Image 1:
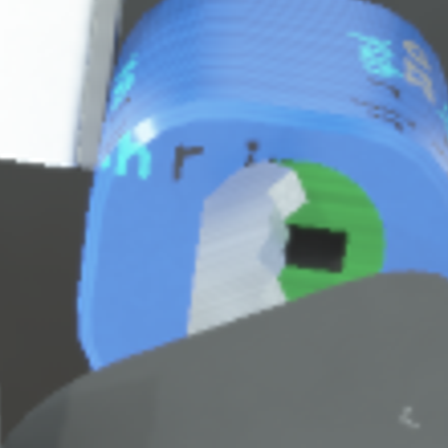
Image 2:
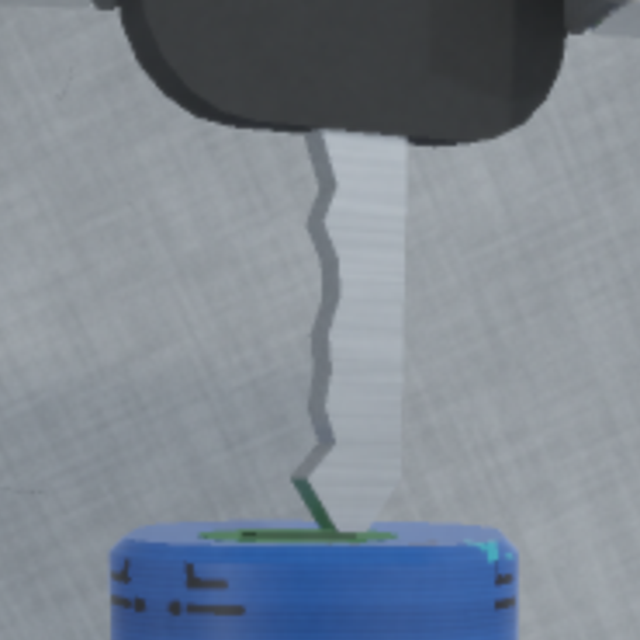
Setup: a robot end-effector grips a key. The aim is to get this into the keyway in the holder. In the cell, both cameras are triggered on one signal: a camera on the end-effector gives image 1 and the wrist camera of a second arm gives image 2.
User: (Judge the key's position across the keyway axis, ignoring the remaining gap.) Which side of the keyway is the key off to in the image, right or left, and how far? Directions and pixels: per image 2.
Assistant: Right, 2.7 mm
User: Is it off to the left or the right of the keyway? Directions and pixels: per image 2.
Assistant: right
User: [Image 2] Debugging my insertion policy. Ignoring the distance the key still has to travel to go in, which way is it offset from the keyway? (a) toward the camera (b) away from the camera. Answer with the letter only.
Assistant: a
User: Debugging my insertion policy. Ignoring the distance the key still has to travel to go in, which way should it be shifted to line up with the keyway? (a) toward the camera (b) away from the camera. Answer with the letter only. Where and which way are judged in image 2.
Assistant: b
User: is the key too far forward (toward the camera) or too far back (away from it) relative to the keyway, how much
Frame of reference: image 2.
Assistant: too far forward, 4.7 mm
